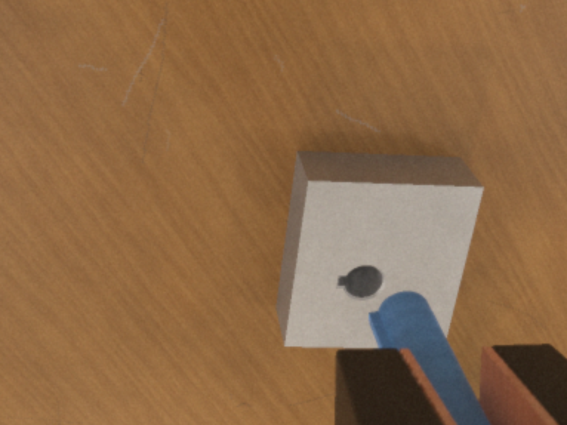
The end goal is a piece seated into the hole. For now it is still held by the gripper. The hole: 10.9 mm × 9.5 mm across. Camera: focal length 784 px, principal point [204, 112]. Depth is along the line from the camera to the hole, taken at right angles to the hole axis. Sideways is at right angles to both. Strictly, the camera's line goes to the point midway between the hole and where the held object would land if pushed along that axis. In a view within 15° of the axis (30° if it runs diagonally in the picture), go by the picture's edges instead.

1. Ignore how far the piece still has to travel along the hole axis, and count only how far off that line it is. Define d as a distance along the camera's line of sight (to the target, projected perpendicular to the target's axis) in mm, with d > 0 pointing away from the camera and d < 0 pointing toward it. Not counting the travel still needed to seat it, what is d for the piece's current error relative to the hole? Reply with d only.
-31.3
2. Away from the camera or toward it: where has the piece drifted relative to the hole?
Toward it
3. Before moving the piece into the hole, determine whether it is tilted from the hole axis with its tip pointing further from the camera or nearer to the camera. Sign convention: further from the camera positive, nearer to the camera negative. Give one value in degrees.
0
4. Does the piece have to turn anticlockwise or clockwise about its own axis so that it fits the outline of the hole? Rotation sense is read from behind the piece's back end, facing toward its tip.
clockwise
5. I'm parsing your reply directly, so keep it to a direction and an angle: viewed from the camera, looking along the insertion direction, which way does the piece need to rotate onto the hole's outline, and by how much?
clockwise 12°
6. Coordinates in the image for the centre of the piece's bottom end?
[403, 312]
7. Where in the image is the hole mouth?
[364, 282]
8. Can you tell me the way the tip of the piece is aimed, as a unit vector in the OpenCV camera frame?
[-0.06, -0.41, 0.91]
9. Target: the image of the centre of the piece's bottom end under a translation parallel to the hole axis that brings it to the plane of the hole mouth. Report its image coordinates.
[339, 172]
